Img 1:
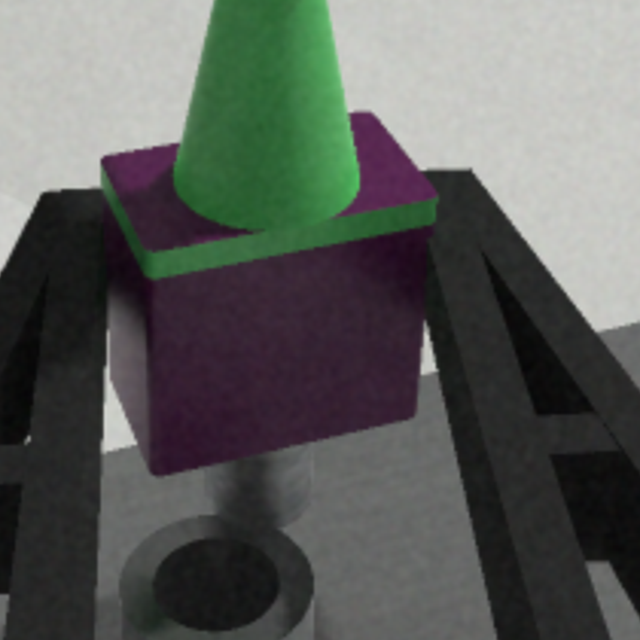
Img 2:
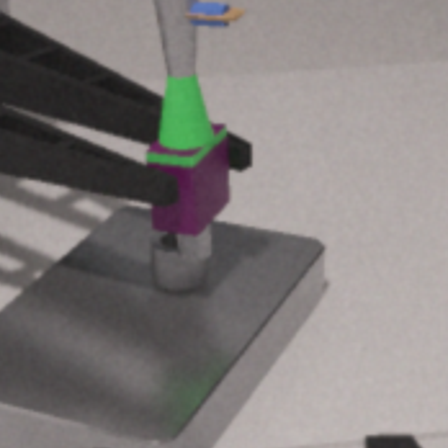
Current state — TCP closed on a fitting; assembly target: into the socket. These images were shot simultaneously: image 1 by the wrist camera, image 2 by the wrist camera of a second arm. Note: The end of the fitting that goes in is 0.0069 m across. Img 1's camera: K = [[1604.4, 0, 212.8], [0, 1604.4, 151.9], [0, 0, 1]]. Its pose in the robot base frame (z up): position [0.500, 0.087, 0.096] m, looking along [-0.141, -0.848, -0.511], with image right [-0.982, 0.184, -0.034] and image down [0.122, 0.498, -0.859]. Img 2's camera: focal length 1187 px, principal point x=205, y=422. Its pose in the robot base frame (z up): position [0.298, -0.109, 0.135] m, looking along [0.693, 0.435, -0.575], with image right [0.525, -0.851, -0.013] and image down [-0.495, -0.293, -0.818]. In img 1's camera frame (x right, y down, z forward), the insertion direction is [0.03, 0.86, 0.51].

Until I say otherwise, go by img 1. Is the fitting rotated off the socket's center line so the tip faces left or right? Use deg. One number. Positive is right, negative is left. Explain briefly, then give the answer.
Tip at x=258, y=495
30 mm back along its center line: x=268, y=103
If it were straight, that would be at x=248, y=95
The difference has a component of 19.2 px right
At about 17.89 px/mm, that's 19.2 / 17.89 = 1.1 mm
Its rear end leans asin(1.1 / 30) = 2° that way, so its tip points left
Answer: -2
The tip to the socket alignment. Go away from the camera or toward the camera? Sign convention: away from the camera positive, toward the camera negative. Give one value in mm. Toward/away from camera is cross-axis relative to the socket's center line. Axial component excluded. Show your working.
Img 1: tip at x=258, y=495, socket at x=216, y=583
Img 2: tip at x=195, y=253, socket at x=178, y=239
Let g be the gap along the axis, d the offset away from img 1's camera, and s the offset to the right in img 1
s ≈ 2.9 mm
In img 1 it looks 5.4 mm out along the axis: 0.7 g + 0.72 d - 0.01 s = 5.4
In img 2 it looks -2.9 mm out along the axis: 0.9 g - 0.3 d - 0.32 s = -2.9
Solving: g = 0.2 mm, d = 7.3 mm
Answer: -7.3
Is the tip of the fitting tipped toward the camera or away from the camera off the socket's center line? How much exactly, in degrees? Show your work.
Tip at x=258, y=495
30 mm back along its center line: x=268, y=103
If it were straight, that would be at x=248, y=95
The difference has a component of 8.6 px toward the camera
At about 8.66 px/mm, that's 8.6 / 8.66 = 1.0 mm
Its rear end leans asin(1.0 / 30) = 2° that way, so its tip points away from the camera
Answer: Away, 2°
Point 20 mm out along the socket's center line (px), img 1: x=204, y=323
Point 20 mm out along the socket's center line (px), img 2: x=175, y=150
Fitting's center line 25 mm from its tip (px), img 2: x=186, y=138
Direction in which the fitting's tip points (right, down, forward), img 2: [0.06, 0.81, 0.58]
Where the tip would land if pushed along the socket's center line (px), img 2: x=195, y=254
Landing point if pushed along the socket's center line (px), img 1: x=258, y=498
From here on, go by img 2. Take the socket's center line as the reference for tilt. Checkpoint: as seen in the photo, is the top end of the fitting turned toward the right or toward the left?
left
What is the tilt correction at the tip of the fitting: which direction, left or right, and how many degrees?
Left, 3°
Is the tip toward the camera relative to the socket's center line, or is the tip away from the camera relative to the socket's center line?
Toward
